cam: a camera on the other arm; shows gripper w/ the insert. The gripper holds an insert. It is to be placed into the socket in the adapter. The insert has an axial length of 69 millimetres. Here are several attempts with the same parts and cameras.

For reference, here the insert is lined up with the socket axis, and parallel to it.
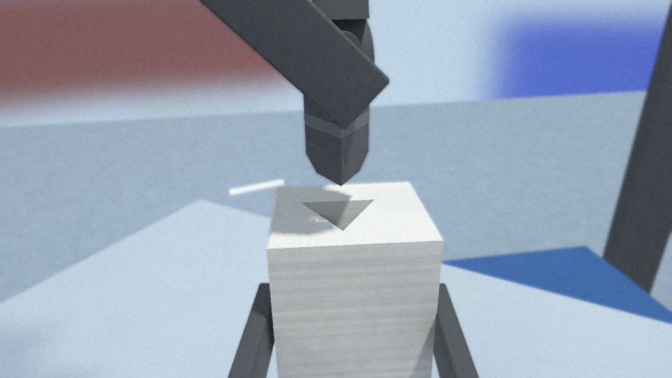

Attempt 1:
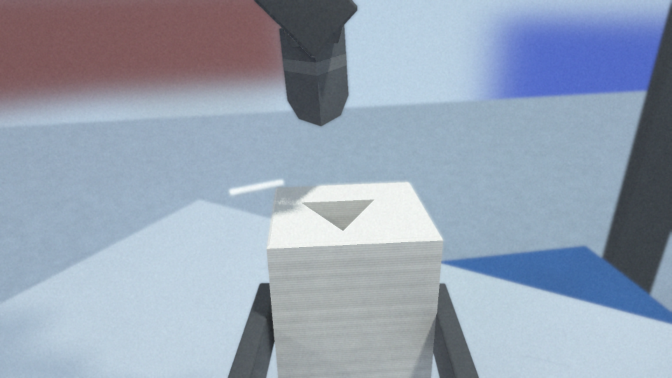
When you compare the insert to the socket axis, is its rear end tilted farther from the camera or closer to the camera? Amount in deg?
0°
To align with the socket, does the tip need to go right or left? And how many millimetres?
Right, 4 mm
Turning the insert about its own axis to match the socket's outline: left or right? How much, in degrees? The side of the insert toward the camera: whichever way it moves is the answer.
0°
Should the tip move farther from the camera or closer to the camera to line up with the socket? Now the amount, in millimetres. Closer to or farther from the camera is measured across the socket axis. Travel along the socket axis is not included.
Closer, 7 mm
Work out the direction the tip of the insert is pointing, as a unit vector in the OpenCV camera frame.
[0.07, 0.92, 0.39]
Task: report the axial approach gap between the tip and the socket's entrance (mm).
20 mm

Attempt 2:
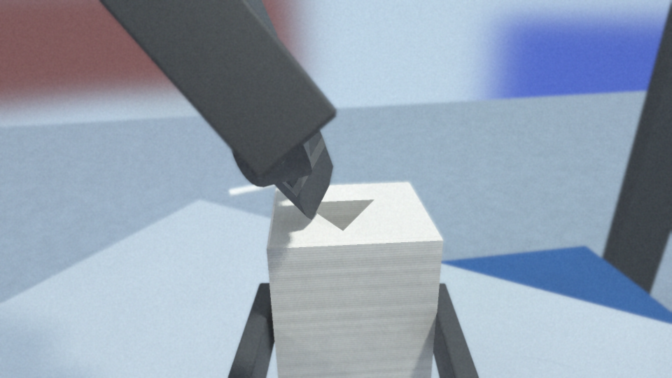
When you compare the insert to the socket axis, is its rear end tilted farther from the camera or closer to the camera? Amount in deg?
Closer, 25°
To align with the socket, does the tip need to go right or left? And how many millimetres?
Right, 7 mm
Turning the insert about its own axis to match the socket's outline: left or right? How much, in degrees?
0°
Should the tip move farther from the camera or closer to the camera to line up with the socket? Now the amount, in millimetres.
Farther, 1 mm
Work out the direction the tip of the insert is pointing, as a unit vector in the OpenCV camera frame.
[0.24, 0.64, 0.73]
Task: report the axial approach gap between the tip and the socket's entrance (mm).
3 mm

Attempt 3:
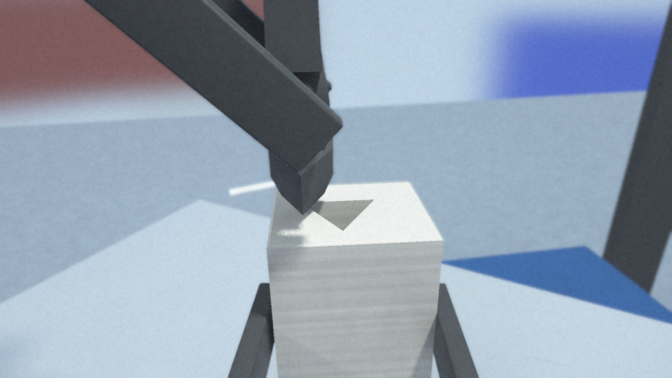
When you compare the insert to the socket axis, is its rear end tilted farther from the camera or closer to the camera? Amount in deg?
Closer, 8°
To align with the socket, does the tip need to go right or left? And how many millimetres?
Right, 8 mm
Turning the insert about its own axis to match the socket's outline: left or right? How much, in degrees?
0°
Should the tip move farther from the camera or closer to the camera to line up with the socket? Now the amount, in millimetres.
0 mm
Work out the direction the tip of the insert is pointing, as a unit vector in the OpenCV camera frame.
[0.01, 0.86, 0.52]
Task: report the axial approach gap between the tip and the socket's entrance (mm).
3 mm

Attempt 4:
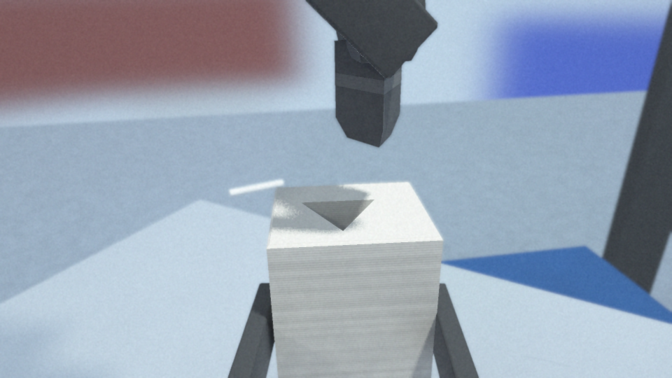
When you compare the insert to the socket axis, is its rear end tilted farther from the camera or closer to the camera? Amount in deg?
0°
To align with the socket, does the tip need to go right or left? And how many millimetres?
Left, 7 mm
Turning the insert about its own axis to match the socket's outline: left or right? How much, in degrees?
Left, 6°
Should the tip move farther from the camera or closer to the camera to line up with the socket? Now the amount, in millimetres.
Farther, 1 mm
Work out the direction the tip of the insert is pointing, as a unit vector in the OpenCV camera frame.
[0.02, 0.92, 0.39]
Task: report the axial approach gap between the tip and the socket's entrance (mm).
17 mm

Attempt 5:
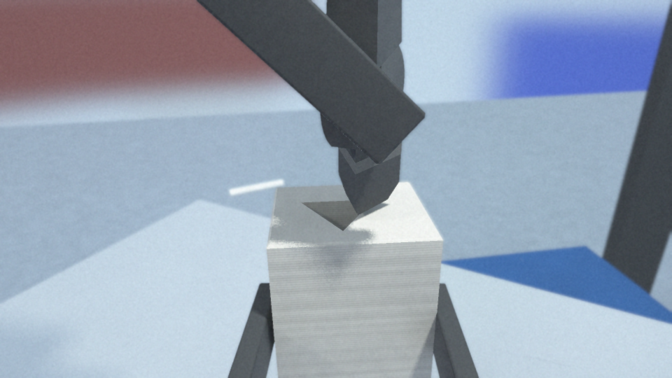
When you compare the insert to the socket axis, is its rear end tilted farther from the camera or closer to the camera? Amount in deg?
Closer, 6°
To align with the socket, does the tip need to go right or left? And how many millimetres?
Left, 6 mm
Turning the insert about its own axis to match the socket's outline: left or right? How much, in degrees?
Right, 20°
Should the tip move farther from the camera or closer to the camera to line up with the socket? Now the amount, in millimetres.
0 mm
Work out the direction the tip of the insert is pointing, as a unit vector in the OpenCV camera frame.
[0.01, 0.88, 0.48]
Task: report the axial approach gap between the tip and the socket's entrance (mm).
2 mm

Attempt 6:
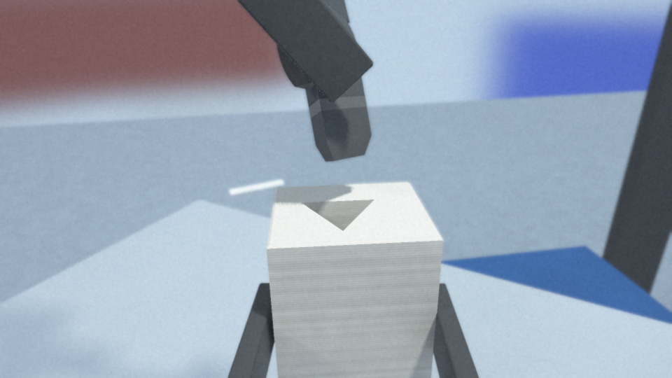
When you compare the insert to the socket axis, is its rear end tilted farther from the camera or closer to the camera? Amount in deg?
Farther, 18°
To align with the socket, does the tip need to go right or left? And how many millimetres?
Left, 1 mm
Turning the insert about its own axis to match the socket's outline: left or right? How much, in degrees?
Right, 19°
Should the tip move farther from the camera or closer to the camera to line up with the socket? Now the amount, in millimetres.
Closer, 6 mm
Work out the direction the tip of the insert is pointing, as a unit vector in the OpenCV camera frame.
[0.18, 0.98, 0.09]
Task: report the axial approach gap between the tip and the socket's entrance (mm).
10 mm

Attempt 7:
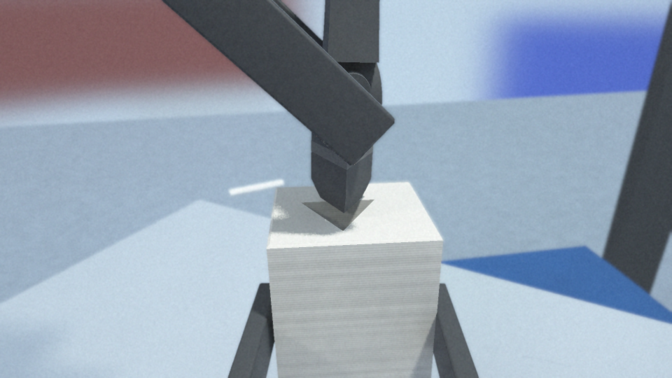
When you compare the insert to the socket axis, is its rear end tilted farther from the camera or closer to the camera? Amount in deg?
0°
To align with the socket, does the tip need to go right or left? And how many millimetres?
Left, 1 mm
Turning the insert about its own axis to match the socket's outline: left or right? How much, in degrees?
0°
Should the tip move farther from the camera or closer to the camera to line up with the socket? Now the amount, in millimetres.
Closer, 2 mm
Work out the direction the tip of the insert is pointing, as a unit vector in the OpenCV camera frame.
[-0.03, 0.92, 0.39]
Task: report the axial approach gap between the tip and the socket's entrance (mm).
1 mm
